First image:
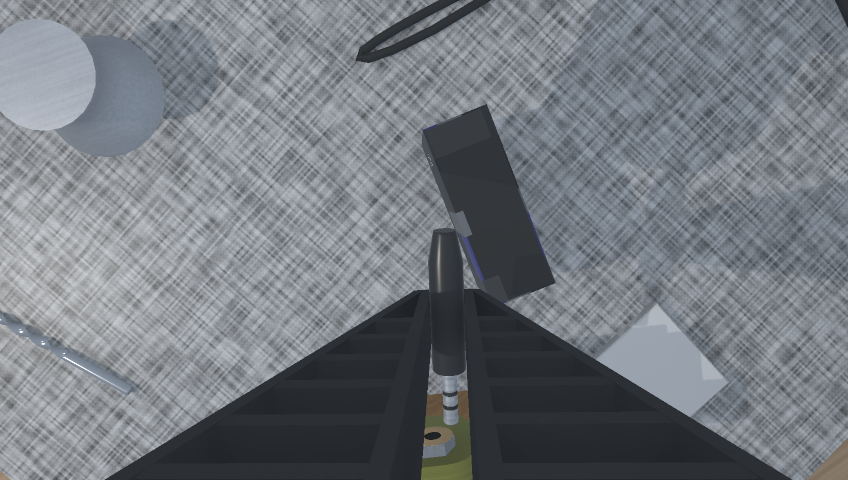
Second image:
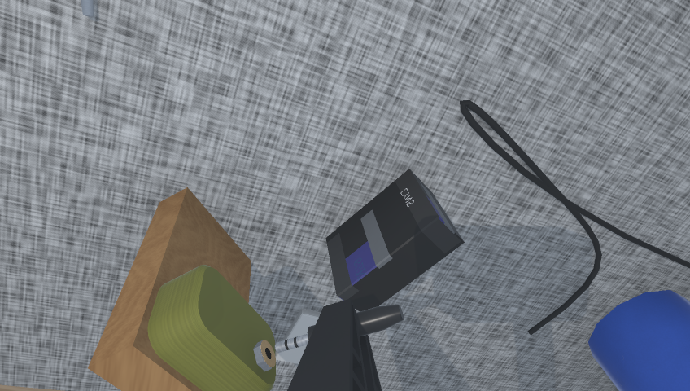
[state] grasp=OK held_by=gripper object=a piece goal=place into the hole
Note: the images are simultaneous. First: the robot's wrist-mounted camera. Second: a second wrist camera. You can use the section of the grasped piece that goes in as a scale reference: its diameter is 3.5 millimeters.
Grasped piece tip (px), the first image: (451,422)
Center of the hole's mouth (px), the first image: (432,436)
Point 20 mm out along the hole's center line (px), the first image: (422,350)
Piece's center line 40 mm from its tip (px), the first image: (445,259)
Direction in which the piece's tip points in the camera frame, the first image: [0.04, 0.98, 0.20]
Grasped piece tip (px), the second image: (276,348)
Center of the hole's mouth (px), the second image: (268,353)
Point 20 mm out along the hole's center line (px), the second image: (320,329)
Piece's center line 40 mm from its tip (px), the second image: (382,317)
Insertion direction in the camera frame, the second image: [-0.88, 0.45, 0.11]
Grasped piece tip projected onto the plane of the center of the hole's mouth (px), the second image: (275,348)
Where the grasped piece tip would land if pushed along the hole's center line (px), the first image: (451,424)

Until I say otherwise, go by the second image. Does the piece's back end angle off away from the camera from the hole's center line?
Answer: No

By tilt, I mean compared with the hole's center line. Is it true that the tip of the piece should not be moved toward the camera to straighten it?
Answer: No

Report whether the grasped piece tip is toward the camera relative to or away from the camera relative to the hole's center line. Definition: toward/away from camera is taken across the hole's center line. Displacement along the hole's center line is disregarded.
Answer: Away

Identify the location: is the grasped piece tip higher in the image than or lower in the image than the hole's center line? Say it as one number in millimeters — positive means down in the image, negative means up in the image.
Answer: -0.5

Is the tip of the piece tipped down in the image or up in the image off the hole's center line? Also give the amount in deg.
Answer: Up, 8°

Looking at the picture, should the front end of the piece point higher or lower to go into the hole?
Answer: lower

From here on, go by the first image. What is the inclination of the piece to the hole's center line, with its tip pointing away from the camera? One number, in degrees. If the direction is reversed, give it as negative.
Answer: +8

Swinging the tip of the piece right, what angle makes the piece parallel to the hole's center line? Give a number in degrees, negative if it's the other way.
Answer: +4

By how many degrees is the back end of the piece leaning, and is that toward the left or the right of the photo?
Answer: 4°, toward the right.
